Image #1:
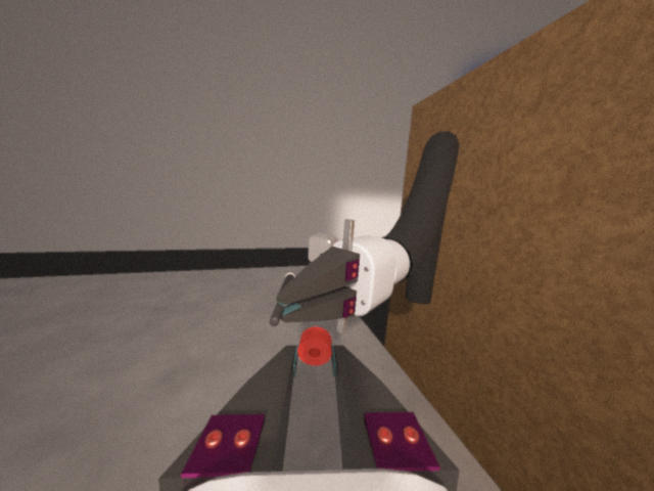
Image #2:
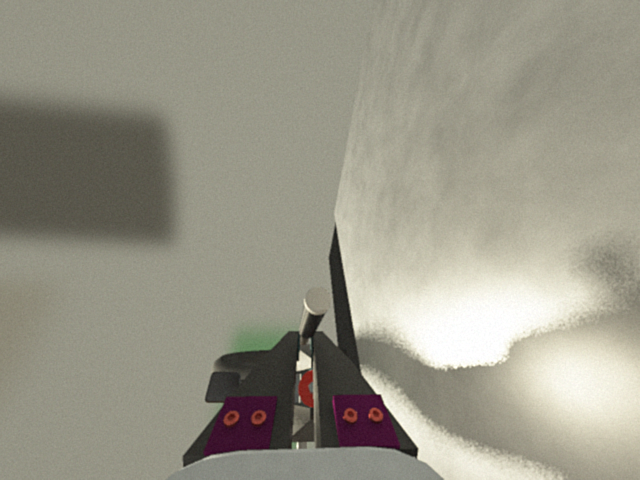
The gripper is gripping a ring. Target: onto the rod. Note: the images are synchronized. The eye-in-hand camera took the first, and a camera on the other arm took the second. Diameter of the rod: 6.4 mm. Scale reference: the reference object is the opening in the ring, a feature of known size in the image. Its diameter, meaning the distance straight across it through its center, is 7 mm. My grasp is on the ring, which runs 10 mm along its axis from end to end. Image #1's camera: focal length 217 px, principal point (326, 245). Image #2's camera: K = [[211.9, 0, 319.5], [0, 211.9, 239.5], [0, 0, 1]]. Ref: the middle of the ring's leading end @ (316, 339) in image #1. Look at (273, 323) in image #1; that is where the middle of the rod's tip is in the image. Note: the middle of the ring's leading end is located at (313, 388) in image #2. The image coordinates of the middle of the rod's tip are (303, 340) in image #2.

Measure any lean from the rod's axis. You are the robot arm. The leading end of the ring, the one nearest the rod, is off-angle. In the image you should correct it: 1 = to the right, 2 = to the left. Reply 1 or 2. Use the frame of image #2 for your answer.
1
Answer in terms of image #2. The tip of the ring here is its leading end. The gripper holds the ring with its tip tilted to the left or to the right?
The tip is tilted to the left.
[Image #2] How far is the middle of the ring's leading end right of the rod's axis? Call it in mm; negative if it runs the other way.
8.2
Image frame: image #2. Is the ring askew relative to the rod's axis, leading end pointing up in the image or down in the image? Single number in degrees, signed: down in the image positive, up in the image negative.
5
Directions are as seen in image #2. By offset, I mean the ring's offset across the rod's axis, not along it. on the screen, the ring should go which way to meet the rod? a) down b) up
b
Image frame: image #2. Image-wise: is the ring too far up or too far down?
Too far down
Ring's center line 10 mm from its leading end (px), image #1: (314, 352)
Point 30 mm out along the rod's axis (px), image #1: (261, 355)
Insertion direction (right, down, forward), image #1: [-0.04, -0.20, 0.98]
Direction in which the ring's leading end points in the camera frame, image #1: [0.05, -0.31, 0.95]
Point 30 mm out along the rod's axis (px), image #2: (300, 347)
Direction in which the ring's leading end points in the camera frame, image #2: [0.00, -0.50, -0.87]
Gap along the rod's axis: 5.1 mm
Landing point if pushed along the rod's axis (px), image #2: (314, 388)
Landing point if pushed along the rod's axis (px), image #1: (316, 334)
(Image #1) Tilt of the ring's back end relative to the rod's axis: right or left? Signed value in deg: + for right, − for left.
-4
